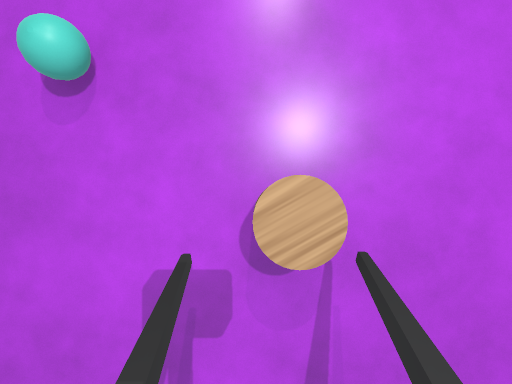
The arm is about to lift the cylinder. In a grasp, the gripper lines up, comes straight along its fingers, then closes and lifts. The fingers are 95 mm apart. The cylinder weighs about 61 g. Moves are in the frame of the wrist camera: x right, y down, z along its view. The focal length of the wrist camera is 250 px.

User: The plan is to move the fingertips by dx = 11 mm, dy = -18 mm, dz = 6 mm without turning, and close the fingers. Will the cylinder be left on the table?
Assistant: No.

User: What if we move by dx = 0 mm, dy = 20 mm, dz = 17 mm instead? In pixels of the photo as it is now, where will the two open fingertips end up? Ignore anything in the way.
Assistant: [198, 281] and [346, 279]
